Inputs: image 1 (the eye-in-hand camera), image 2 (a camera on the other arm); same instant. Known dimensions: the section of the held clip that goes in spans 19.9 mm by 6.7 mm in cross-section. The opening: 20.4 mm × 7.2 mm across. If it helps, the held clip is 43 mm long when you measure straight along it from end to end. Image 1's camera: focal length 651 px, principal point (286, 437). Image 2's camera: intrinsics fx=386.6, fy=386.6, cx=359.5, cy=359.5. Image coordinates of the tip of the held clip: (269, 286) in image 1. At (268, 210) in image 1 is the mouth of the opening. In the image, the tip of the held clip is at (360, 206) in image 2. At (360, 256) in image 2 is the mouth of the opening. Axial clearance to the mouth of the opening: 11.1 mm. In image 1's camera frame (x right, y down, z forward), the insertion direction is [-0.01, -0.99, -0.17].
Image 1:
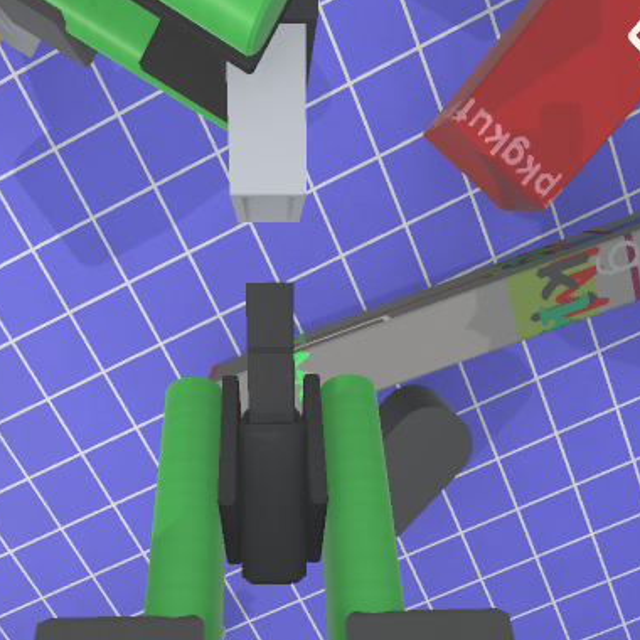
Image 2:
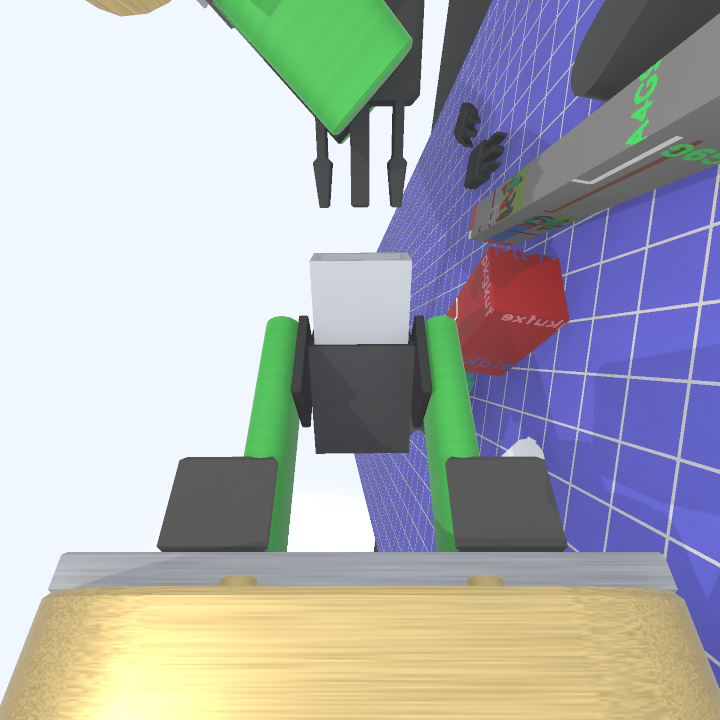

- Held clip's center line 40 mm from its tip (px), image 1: (273, 539)
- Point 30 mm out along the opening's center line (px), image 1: (271, 410)
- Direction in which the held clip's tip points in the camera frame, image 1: [-0.01, -0.99, -0.17]
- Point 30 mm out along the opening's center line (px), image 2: (359, 107)
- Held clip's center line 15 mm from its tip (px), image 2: (359, 129)
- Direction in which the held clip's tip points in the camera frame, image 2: [0.01, 0.90, 0.43]
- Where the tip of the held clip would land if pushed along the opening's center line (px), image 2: (360, 256)
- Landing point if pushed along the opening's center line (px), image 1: (268, 210)
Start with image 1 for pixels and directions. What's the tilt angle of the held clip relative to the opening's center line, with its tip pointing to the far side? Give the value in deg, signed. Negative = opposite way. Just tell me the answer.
0.0
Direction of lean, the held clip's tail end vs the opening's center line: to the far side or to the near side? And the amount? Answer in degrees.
0.0°
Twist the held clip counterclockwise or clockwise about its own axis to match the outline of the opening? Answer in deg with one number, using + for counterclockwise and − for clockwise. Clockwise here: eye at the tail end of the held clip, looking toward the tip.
0.0
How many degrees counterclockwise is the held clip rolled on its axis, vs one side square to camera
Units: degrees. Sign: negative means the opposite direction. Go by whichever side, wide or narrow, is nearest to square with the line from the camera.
0.0
